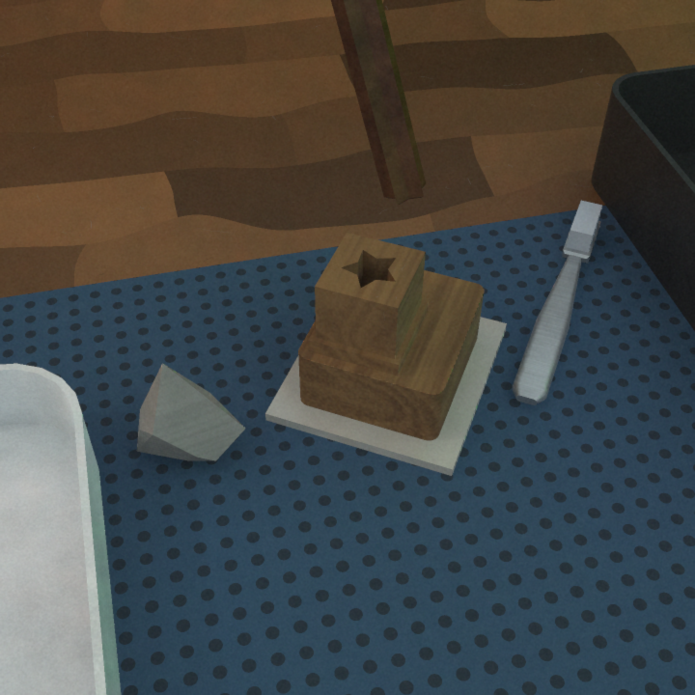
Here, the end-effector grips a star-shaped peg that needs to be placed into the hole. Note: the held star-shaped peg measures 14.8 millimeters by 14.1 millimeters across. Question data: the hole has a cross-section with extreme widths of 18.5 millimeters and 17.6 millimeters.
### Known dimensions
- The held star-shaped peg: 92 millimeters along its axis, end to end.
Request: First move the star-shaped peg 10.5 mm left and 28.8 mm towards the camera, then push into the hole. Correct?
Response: No. Tilt the star-shaped peg's upper end 16 degrees right and 11 degrees towards the camera, pivoting on its bottom. Roll it 5 degrees counterclockwise, as seen from its upper end. Then make that move, and push it straight in.
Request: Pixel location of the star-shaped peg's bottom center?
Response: [406, 195]
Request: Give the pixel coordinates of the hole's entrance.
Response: [371, 268]
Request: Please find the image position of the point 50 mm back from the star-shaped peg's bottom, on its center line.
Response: [370, 49]
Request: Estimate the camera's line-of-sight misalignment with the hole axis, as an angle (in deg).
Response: 49 degrees
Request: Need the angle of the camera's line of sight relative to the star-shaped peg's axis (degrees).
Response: 65 degrees
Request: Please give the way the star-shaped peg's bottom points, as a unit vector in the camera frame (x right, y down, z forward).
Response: [0.26, 0.80, 0.55]
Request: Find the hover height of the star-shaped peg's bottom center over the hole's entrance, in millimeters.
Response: 8.0 mm
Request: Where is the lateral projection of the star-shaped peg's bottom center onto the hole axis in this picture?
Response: [371, 249]
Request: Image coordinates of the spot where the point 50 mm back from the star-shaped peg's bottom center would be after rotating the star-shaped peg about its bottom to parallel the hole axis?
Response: [415, 58]
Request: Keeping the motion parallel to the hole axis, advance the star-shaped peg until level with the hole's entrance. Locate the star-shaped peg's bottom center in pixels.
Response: [405, 214]
